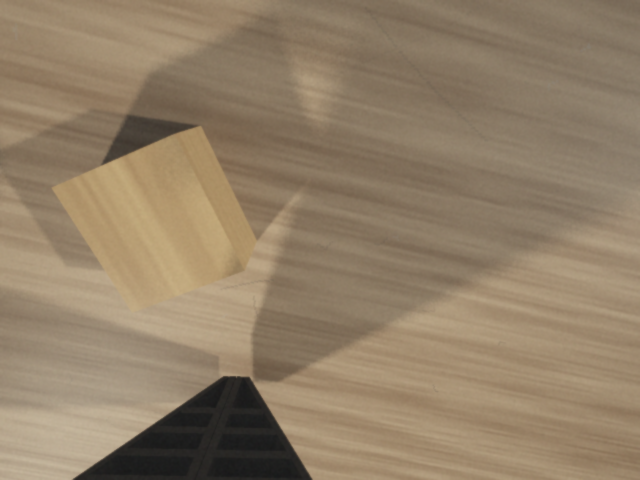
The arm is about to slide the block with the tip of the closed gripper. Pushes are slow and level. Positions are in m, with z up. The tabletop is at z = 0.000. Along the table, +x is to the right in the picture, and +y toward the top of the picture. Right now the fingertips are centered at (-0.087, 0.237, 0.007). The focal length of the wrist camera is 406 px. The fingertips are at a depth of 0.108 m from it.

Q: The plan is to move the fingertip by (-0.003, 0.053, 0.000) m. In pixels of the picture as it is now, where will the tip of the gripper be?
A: (206, 209)

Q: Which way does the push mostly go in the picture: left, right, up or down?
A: up

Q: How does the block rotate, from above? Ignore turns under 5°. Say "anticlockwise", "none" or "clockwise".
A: anticlockwise
